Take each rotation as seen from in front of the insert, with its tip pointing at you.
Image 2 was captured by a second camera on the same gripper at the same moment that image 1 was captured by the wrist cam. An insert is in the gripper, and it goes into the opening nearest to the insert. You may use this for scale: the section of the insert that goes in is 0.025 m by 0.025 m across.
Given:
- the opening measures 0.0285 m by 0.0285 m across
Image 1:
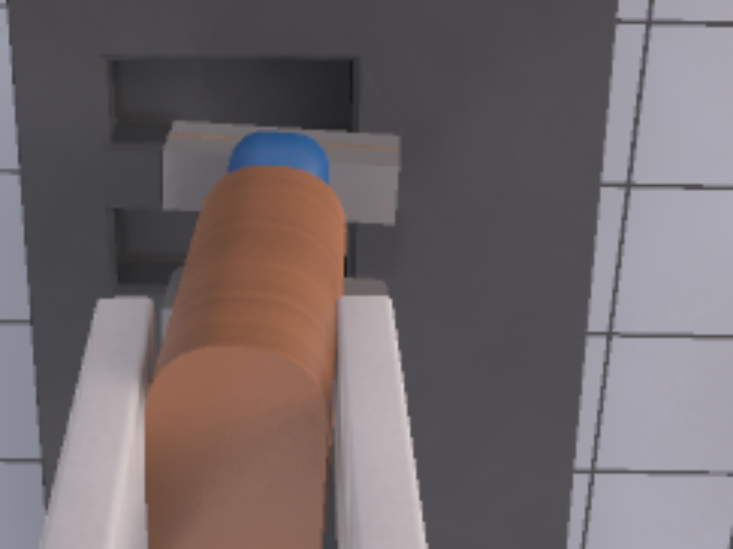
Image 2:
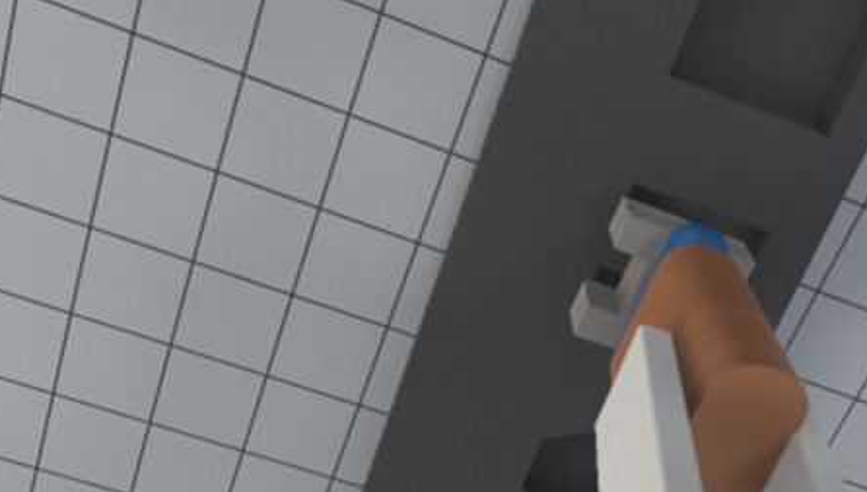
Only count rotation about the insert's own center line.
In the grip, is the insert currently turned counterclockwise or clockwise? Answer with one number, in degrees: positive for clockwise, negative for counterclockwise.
-3

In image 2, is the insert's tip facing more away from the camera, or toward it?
away
